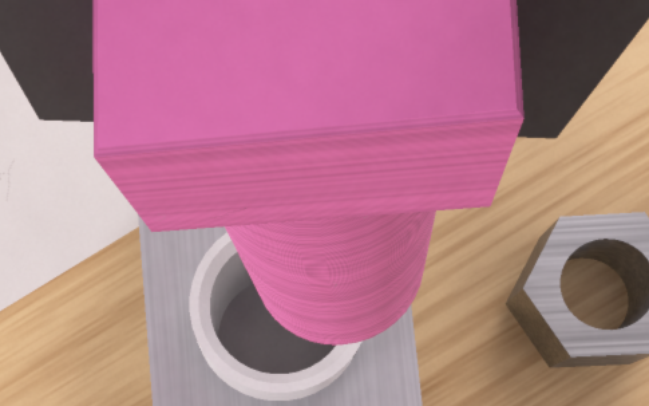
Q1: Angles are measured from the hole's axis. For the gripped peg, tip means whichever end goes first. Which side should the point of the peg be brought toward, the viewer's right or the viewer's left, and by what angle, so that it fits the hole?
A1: The viewer's left, 6°

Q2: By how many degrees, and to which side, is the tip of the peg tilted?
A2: 6° to the right

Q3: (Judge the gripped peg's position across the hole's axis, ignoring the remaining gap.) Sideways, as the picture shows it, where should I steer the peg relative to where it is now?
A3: Further left

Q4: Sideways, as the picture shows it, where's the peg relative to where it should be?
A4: Too far right

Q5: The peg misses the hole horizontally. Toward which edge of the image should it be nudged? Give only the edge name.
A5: left
